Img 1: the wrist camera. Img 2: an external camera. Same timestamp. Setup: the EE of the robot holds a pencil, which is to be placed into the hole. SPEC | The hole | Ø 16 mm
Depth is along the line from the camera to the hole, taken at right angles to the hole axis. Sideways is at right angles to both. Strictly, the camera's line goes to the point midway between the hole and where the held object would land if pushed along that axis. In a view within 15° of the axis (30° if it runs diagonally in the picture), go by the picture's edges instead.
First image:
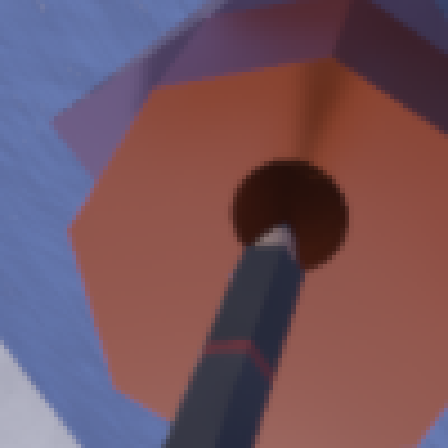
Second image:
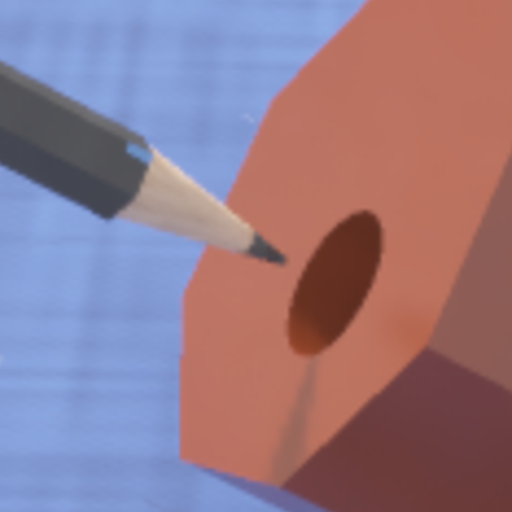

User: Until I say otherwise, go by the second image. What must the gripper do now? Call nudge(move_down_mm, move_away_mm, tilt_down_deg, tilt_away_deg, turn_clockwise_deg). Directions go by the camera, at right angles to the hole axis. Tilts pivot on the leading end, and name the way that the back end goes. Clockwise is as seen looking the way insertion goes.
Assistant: nudge(-0.4, 0.4, 0, 0, 0)
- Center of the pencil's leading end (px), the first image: (285, 227)
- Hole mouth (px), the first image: (290, 216)
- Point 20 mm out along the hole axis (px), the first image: (273, 266)
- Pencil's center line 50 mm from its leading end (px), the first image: (232, 376)
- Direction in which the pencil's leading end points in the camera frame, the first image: [0.00, -0.45, 0.89]
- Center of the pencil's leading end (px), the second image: (284, 261)
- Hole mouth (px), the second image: (334, 283)
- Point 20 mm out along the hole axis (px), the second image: (170, 197)
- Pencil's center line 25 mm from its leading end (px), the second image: (75, 152)
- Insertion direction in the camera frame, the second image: [0.80, 0.46, 0.40]
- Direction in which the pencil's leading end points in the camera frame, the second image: [0.79, 0.46, 0.39]
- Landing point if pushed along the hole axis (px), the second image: (334, 287)
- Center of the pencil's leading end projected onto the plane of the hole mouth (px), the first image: (290, 213)
